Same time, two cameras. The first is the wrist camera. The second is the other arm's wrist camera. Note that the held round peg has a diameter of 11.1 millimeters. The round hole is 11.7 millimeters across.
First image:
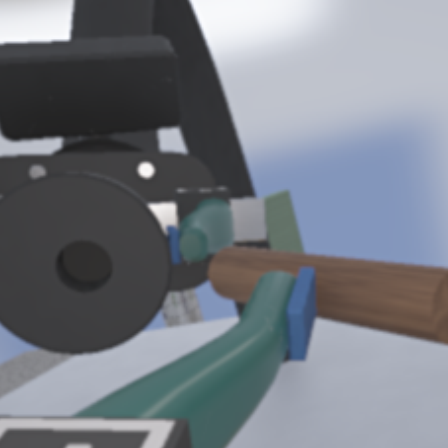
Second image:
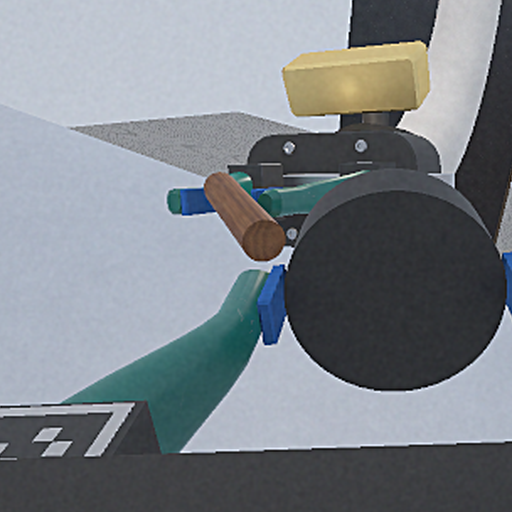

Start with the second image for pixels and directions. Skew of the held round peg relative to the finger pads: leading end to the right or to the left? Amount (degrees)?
right, 45°
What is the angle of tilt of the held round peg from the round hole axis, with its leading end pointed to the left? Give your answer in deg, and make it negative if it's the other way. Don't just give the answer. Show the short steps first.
Leading end at (264, 241)
50 mm back along its center line: (225, 194)
If it were straight, that would be at (290, 189)
The difference has a component of 61.6 px to the left
At about 3.09 px/mm, that's 61.6 / 3.09 = 19.9 mm
Its rear end leans asin(19.9 / 50) = 23° that way, so its leading end points to the right
Answer: -23
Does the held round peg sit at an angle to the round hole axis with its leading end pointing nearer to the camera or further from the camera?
nearer
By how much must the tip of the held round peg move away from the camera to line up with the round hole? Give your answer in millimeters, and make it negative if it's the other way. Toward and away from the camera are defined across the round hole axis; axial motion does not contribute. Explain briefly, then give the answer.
Leading end at (264, 241), round hole at (384, 264)
Gap along the axis ≈ 21.3 mm
Pushed straight in, it lands at (246, 275)
Its miss has a component of 42.5 px further from the camera
Scale that way ≈ 4.28 px/mm
Offset = 42.5 / 4.28 = 9.9 mm
Answer: -9.9
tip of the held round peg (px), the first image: (232, 272)
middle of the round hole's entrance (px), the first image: (84, 266)
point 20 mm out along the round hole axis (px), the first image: (76, 280)
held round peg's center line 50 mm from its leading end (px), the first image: (410, 300)
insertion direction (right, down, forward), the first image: [-0.32, -0.20, 0.93]
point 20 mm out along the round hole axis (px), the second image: (382, 233)
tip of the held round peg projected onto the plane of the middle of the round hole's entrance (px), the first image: (220, 259)
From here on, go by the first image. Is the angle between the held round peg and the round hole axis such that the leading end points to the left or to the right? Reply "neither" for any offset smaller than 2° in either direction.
left
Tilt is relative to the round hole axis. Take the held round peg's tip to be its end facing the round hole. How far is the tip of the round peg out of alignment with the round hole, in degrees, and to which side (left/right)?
24 degrees, left
